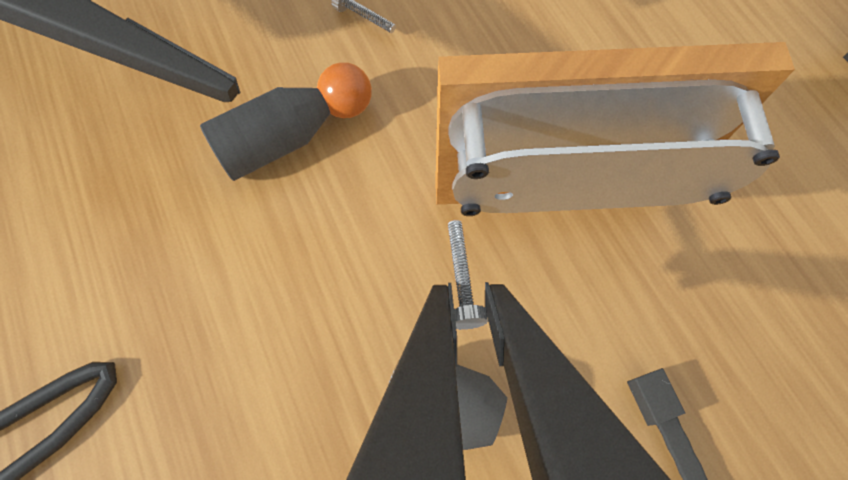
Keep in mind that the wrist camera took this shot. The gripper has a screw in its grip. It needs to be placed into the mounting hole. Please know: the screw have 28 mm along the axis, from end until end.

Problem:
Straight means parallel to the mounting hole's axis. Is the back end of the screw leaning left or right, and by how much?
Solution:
Right, 4°
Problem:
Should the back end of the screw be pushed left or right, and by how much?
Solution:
Left, 4°
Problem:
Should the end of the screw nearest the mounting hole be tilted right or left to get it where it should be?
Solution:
right
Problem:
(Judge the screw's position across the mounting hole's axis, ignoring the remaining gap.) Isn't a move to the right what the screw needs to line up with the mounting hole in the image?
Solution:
Yes
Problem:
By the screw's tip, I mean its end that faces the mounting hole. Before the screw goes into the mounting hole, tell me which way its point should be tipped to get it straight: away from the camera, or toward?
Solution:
Toward
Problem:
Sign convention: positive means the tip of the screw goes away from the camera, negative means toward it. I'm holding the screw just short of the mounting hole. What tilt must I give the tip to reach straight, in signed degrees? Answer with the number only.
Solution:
-4
